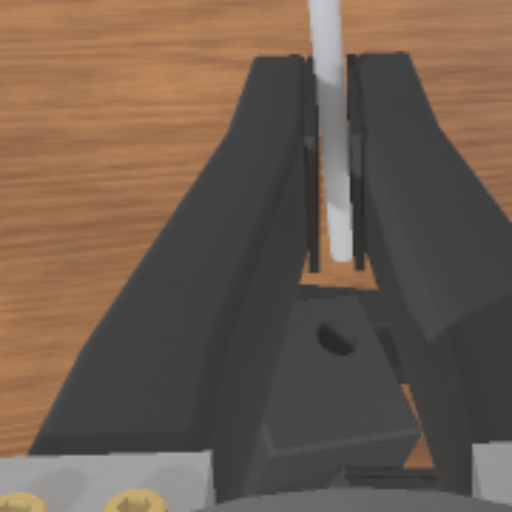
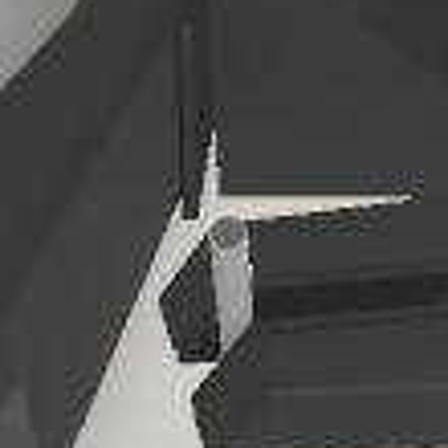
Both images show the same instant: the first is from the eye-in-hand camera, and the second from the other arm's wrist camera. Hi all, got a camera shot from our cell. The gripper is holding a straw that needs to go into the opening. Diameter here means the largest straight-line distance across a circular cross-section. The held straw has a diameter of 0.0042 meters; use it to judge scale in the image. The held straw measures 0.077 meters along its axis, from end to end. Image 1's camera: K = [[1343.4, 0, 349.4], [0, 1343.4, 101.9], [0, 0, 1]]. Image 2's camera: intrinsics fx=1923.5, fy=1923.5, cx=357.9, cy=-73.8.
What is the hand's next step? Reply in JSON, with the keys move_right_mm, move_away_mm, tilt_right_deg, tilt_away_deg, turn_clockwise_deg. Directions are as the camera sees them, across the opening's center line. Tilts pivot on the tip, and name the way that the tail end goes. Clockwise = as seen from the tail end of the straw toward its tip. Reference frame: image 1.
{"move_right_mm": 5.3, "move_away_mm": -7.4, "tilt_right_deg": 17, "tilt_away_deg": 14, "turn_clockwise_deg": 0}
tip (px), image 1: (343, 251)
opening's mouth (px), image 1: (337, 337)
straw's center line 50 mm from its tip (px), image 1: (326, 35)
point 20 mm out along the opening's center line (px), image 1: (376, 259)
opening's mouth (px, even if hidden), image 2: (309, 151)
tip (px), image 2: (227, 233)
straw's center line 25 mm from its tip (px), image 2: (236, 319)
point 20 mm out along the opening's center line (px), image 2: (312, 285)
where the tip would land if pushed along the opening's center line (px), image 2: (223, 156)
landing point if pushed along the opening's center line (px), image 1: (323, 294)
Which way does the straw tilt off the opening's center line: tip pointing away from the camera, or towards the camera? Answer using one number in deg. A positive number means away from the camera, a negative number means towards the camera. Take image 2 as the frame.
-22
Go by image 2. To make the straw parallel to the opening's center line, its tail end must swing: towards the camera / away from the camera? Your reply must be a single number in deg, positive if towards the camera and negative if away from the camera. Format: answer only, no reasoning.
22
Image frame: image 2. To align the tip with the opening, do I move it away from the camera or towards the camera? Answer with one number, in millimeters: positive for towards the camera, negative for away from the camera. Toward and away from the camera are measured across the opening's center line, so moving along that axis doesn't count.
0
